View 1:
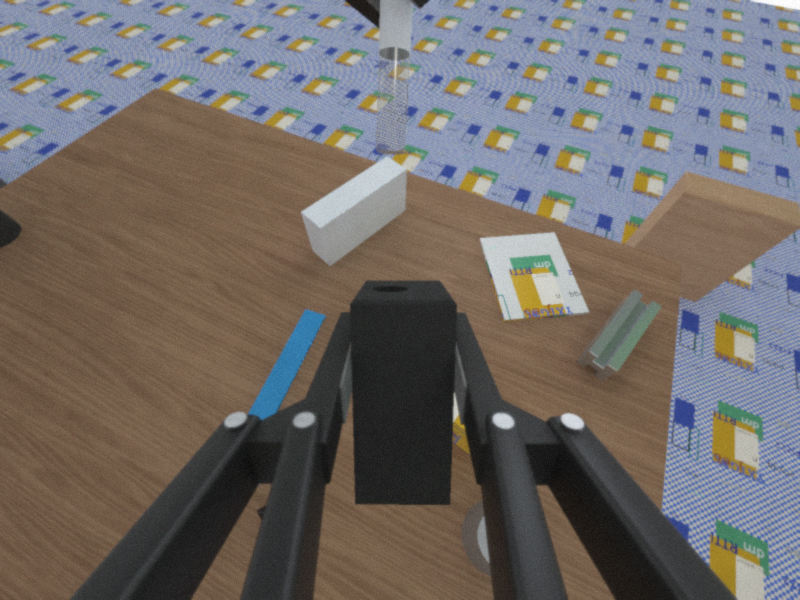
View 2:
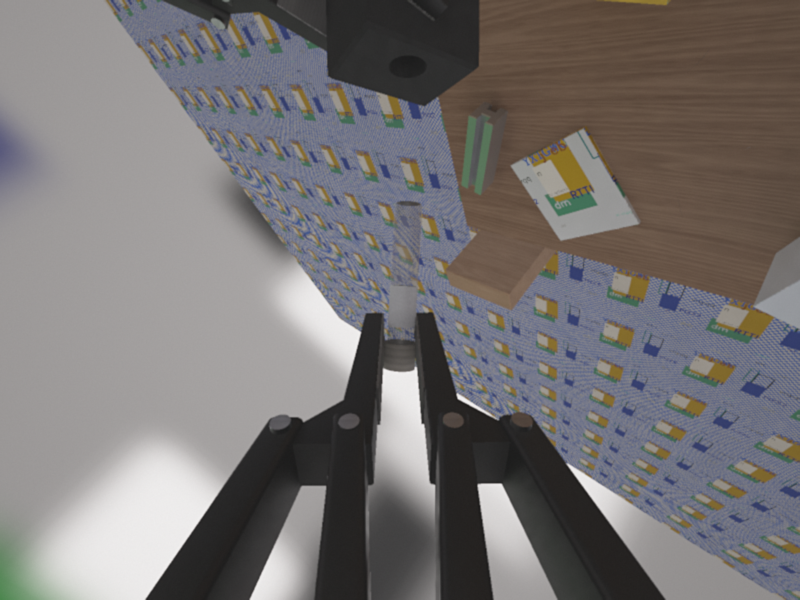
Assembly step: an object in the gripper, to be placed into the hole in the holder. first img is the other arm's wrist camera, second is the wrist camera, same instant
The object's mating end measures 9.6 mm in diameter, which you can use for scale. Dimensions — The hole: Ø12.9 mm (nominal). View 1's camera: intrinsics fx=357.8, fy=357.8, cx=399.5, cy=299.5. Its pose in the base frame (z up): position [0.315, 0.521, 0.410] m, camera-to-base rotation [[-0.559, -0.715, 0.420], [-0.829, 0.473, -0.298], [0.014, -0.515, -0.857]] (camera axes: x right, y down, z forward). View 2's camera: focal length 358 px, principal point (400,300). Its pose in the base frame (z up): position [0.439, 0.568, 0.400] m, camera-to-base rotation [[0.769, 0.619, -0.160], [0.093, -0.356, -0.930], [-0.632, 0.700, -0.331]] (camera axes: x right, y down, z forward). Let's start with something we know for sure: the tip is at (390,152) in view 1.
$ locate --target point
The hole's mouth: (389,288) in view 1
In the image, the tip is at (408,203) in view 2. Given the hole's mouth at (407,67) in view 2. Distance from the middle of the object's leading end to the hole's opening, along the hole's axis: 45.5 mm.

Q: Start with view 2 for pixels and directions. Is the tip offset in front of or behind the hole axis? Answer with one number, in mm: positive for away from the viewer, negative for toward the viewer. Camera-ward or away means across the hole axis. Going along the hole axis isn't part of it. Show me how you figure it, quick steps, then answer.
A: View 2: tip at (408,203), hole at (407,67)
View 1: tip at (390,152), hole at (389,288)
Let g be the gap along the axis, d the offset away from view 2's camera, and s the offset to the right in view 2
s ≈ 0.0 mm
In view 2 it looks 39.7 mm out along the axis: 0.87 g + 0.5 d = 39.7
In view 1 it looks 0.4 mm across the axis (right is positive): 0.86 d - 0.51 s = 0.4
Solving: g = 45.4 mm, d = 0.5 mm
Answer: 0.5
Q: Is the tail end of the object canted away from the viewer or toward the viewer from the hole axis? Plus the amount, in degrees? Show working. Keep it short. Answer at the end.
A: If it were straight, the object would be seen about 78° from end-on
It's seen about 79° from end-on
Its tail end leans 79 - 78 = 1° away from the viewer, so its tip points toward the viewer
Answer: 1° away
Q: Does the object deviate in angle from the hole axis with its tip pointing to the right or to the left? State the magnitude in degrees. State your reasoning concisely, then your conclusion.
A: Tip at (408,203)
50 mm back along its center line: (400,345)
If it were straight, that would be at (409,346)
The difference has a component of 9.4 px to the left
At about 2.81 px/mm, that's 9.4 / 2.81 = 3.3 mm
Its tail end leans asin(3.3 / 50) = 4° that way, so its tip points to the right
Answer: 4° right
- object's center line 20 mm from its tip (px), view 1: (393,84)
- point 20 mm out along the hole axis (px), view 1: (389,231)
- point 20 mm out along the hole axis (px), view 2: (408,127)
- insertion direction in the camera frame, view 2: [-0.01, -1.00, -0.05]
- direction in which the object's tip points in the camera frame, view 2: [0.06, -1.00, -0.07]
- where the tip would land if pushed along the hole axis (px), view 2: (407,68)
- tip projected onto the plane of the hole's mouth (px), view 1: (391,288)
